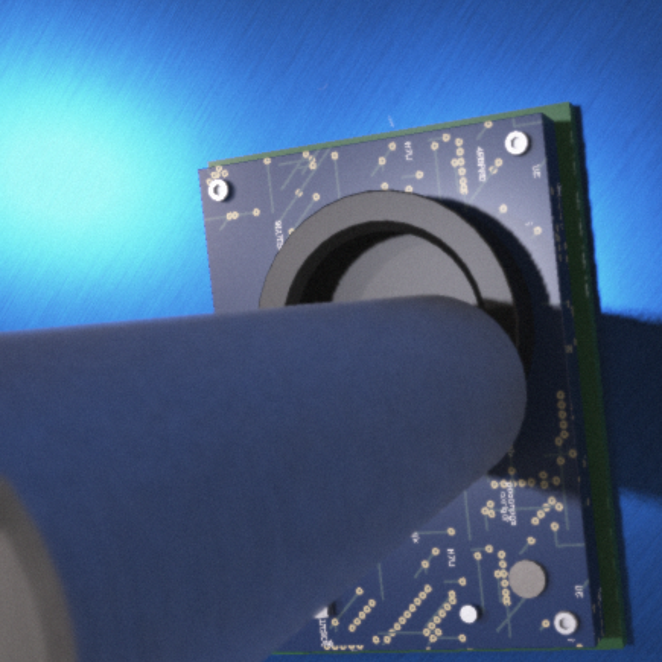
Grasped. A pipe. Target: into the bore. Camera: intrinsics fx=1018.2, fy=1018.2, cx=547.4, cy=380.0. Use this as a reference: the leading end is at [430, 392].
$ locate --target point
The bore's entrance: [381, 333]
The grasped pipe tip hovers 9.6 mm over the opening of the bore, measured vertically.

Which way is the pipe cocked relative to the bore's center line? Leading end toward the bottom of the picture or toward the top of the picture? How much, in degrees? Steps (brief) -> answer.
Leading end at [430, 392]
50 mm back along its center line: [326, 435]
If it were straight, that would be at [295, 419]
The difference has a component of 19.5 px toward the bottom of the picture
At about 7.18 px/mm, that's 19.5 / 7.18 = 2.7 mm
Its back end leans asin(2.7 / 50) = 3° that way, so its leading end points toward the top of the picture
Answer: up, 3°
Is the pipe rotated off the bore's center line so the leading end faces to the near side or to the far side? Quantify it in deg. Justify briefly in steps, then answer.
Leading end at [430, 392]
50 mm back along its center line: [326, 435]
If it were straight, that would be at [295, 419]
The difference has a component of 28.0 px to the near side
At about 6.45 px/mm, that's 28.0 / 6.45 = 4.3 mm
Its back end leans asin(4.3 / 50) = 5° that way, so its leading end points to the far side
Answer: far side, 5°
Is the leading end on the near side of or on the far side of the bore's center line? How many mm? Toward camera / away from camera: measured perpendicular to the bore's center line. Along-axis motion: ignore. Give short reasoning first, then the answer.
Leading end at [430, 392], bore at [381, 333]
Gap along the axis ≈ 9.6 mm
Pushed straight in, it lands at [449, 388]
Its miss has a component of 60.2 px to the near side
Scale that way ≈ 4.7 px/mm
Offset = 60.2 / 4.7 = 12.8 mm
Answer: near side, 12.8 mm
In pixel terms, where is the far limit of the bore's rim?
[291, 344]
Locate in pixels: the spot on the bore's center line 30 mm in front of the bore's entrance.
[307, 336]
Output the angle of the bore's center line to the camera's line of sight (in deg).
25°
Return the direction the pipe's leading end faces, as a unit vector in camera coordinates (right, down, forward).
[0.18, -0.11, 0.98]
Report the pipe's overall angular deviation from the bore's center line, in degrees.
6°
